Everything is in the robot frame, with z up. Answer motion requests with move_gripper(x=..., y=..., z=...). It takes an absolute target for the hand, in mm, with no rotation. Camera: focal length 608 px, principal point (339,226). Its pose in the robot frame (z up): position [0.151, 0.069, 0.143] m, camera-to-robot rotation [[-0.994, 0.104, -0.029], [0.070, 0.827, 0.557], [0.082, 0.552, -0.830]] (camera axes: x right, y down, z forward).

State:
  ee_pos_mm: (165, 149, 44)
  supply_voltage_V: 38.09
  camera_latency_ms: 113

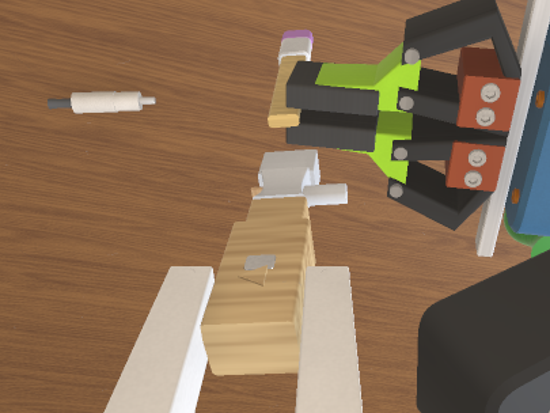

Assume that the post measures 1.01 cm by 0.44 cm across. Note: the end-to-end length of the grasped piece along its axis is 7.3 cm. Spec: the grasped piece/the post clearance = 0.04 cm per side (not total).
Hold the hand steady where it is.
move_gripper(x=165, y=149, z=44)
